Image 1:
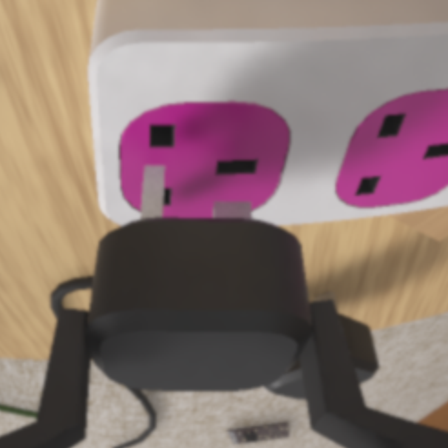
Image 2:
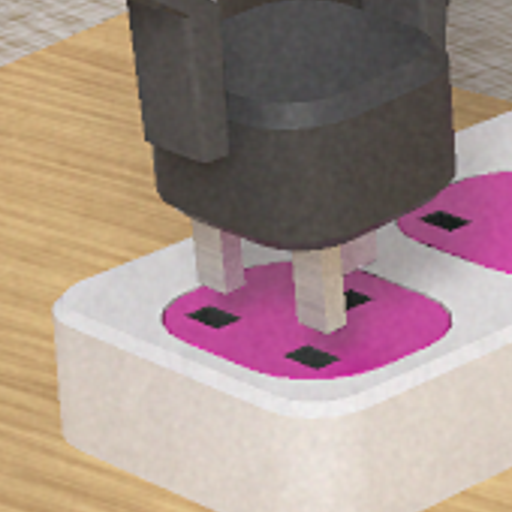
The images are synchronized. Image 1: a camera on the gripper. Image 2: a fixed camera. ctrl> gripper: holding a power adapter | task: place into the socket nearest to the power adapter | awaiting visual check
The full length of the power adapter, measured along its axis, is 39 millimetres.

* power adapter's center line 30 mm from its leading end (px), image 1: [197, 325]
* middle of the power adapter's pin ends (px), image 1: [197, 204]
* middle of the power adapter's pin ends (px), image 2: [316, 284]
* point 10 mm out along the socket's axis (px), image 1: [206, 203]
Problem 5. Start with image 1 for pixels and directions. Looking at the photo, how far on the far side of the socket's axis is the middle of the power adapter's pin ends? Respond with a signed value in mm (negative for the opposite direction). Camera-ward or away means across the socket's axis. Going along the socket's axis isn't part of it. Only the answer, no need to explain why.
+3.9
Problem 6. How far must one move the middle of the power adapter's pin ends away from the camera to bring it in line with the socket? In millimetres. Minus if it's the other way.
-3.9
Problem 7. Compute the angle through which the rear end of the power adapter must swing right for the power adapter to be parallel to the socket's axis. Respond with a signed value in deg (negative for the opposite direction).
+3
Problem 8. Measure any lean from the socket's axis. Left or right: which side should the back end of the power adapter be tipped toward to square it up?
Right
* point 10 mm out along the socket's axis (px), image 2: [304, 258]
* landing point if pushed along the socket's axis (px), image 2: [318, 328]
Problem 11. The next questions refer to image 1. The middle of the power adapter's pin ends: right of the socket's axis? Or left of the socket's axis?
left
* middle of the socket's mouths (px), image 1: [203, 168]
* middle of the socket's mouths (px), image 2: [306, 317]
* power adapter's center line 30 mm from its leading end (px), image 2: [300, 104]
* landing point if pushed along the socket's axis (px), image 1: [195, 179]
